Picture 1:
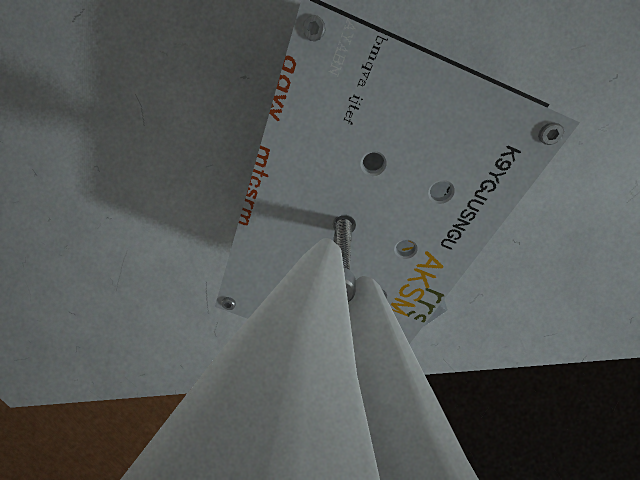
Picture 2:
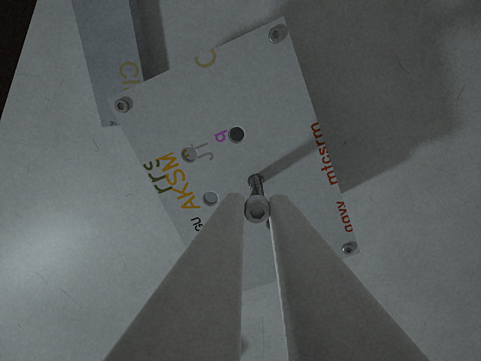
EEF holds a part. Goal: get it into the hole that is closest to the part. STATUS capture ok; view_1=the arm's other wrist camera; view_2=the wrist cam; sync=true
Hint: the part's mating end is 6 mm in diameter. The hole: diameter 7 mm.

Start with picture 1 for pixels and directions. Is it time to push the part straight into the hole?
Yes. It's lined up and straight, so push it straight in.
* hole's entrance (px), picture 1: [344, 224]
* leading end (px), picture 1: [343, 225]
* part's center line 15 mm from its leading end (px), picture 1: [341, 247]
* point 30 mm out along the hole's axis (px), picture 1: [337, 274]
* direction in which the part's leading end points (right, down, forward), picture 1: [0.10, -0.50, 0.86]
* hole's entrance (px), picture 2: [256, 181]
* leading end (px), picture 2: [256, 180]
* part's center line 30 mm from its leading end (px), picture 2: [257, 204]
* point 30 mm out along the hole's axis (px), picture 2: [259, 205]
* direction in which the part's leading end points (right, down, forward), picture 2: [0.04, -0.28, 0.96]
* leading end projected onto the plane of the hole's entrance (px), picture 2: [256, 180]
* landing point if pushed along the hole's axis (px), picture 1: [343, 225]
